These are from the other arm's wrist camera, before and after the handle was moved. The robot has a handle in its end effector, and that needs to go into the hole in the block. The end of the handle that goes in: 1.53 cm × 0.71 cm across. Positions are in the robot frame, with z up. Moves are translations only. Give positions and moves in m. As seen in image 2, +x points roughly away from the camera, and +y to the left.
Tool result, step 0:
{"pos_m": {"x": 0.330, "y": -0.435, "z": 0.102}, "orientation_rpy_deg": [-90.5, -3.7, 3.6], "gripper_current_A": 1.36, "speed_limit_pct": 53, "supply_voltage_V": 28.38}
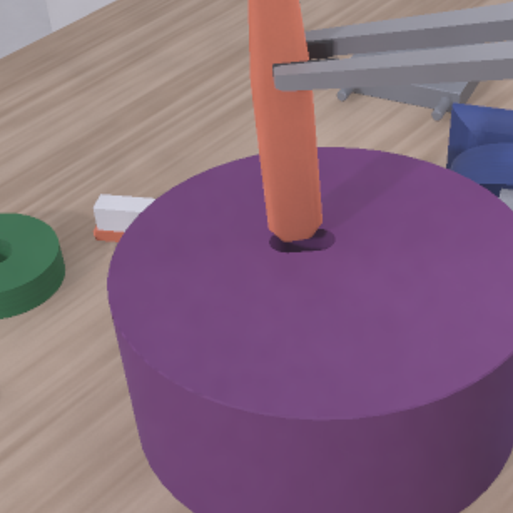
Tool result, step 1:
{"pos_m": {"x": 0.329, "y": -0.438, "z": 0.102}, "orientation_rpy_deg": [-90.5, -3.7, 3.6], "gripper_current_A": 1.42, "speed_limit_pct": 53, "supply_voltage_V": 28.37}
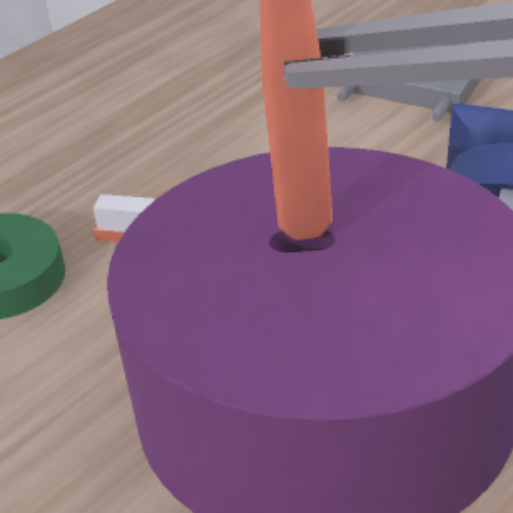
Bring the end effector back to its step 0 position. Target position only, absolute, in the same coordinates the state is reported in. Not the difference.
{"x": 0.330, "y": -0.435, "z": 0.102}

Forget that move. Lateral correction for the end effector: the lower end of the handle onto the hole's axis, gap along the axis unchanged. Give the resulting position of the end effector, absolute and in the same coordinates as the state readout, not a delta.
{"x": 0.328, "y": -0.437, "z": 0.102}
